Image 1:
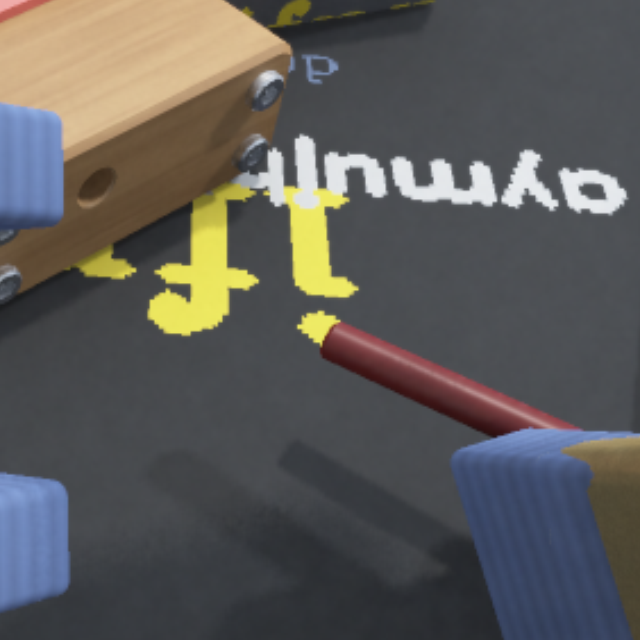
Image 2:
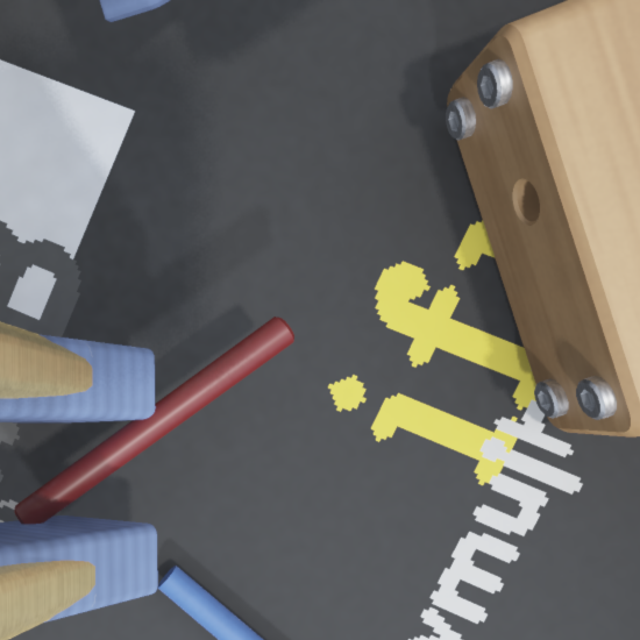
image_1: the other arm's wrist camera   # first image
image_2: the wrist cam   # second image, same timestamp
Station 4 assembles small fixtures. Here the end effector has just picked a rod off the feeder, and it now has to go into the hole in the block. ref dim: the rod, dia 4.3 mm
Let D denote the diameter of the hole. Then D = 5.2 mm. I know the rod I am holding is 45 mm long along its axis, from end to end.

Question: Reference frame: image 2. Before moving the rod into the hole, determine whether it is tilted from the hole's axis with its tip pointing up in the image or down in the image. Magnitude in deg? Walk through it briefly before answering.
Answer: Tip at (286, 327)
30 mm back along its center line: (105, 458)
If it were straight, that would be at (76, 399)
The difference has a component of 64.6 px down in the image
At about 7.13 px/mm, that's 64.6 / 7.13 = 9.1 mm
Its tail end leans asin(9.1 / 30) = 18° that way, so its tip points up in the image
Final answer: Up, 18°
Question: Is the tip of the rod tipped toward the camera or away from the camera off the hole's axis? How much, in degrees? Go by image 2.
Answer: Away, 5°
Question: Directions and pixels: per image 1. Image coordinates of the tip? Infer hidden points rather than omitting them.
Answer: (327, 338)
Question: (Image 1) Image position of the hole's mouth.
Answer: (97, 187)
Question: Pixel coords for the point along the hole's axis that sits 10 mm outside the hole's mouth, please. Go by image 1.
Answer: (151, 236)
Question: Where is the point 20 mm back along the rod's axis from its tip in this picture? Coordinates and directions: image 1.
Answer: (520, 426)
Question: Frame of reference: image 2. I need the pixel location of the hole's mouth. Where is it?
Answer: (525, 202)
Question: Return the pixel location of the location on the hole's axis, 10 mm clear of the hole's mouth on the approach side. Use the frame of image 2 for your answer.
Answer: (444, 230)
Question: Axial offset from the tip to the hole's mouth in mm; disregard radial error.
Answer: 32.3 mm
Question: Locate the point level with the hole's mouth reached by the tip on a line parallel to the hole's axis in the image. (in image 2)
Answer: (539, 241)
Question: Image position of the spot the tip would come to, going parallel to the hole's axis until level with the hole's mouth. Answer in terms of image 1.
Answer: (131, 169)
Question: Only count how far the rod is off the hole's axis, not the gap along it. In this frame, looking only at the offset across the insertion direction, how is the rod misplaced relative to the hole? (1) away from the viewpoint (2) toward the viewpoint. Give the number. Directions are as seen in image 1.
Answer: 1
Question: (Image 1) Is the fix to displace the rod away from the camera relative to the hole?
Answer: No
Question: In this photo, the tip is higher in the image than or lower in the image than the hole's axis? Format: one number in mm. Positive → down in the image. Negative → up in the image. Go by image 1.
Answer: -4.4
